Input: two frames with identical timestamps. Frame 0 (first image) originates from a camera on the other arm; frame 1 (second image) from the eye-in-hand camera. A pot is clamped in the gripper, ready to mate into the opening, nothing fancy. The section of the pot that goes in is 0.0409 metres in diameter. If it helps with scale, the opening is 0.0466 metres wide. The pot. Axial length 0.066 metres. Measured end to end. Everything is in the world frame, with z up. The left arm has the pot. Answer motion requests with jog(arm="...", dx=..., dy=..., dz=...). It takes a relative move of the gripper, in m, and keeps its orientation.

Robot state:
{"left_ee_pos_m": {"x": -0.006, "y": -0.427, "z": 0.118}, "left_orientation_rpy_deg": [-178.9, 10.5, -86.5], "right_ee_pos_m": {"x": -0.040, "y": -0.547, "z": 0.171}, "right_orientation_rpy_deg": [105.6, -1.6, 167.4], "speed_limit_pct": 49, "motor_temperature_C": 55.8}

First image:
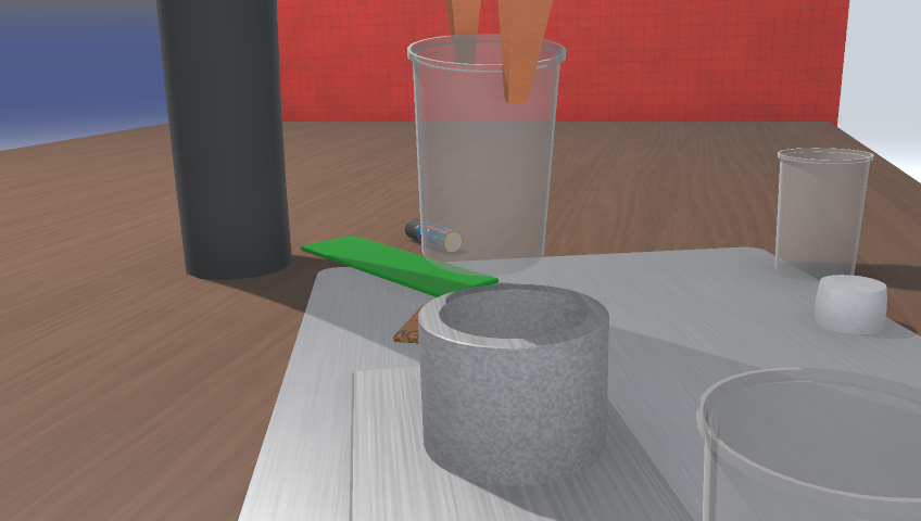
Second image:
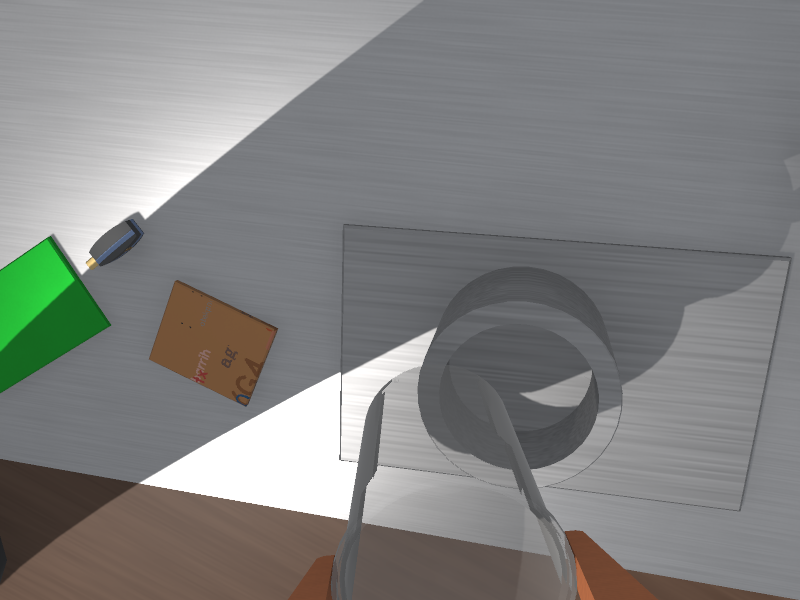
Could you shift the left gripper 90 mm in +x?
jog(arm="left", dx=0.090, dy=0.000, dz=0.000)
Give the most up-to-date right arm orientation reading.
[105.6, -1.6, 167.4]
